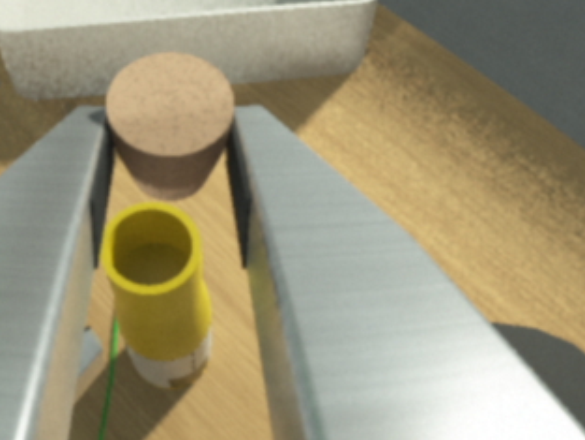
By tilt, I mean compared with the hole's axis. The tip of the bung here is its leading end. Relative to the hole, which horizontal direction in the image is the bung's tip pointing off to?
Left
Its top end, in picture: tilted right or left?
right
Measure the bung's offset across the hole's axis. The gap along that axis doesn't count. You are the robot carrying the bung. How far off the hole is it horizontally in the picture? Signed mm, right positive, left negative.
+8.0 mm
